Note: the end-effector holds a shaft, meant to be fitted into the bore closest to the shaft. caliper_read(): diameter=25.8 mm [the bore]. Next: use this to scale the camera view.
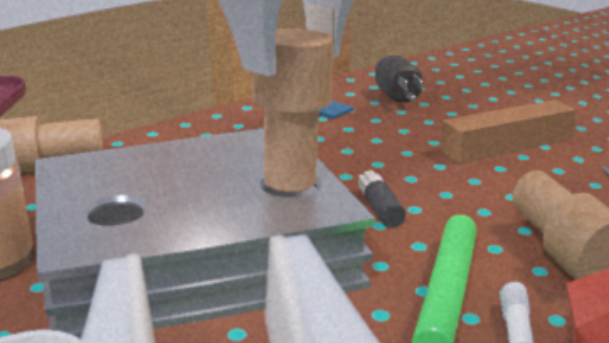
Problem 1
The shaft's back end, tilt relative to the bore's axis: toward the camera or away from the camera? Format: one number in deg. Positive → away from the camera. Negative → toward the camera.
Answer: 1
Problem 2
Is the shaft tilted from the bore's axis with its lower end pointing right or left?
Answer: left
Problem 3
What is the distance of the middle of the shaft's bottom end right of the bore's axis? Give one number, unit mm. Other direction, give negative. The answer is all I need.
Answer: 0
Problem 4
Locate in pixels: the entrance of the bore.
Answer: (290, 183)
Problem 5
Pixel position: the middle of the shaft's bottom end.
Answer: (289, 182)
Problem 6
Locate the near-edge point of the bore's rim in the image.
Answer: (290, 195)
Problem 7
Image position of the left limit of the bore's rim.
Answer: (263, 183)
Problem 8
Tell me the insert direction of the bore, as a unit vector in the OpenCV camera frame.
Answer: [0.07, 0.92, 0.39]
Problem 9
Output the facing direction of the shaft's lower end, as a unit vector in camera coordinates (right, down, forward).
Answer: [0.04, 0.93, 0.37]
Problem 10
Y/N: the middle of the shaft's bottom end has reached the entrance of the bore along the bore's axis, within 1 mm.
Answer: yes
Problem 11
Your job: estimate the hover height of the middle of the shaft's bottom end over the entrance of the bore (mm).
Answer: 1 mm
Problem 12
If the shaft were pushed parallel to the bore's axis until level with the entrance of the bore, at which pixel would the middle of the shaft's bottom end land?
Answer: (289, 183)
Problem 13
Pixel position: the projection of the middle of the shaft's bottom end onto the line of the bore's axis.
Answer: (290, 182)
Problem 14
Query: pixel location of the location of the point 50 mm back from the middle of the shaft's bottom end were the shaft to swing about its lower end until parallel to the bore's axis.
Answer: (289, 81)
